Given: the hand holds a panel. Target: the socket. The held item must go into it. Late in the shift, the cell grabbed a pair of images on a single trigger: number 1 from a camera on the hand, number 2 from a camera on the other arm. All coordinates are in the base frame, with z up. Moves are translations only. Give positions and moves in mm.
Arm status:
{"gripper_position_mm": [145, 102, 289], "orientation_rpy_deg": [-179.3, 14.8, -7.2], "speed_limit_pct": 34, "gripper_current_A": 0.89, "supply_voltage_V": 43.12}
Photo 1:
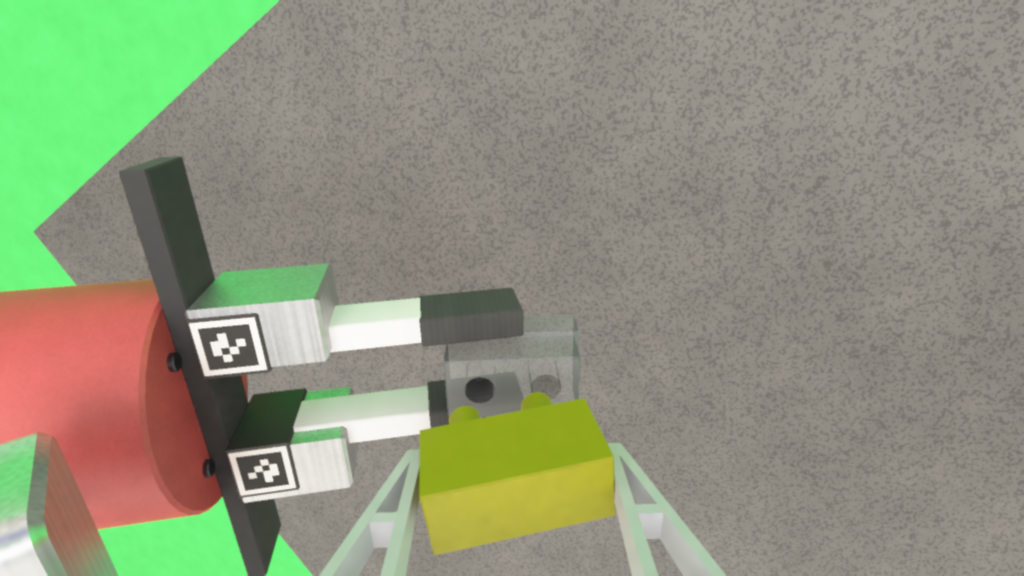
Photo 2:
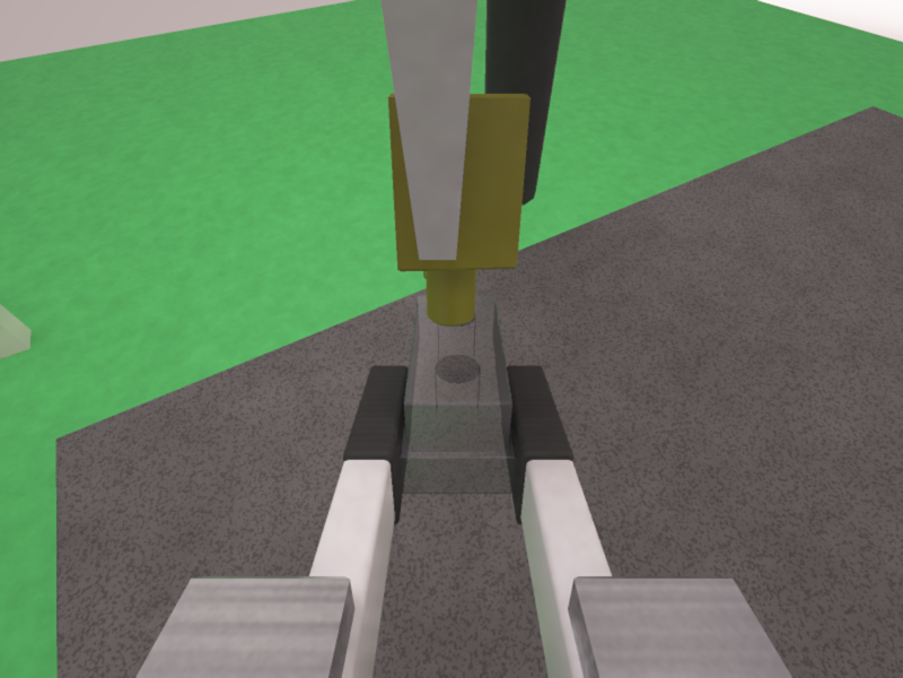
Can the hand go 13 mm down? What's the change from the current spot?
[0, 0, -13]
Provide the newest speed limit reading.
34%
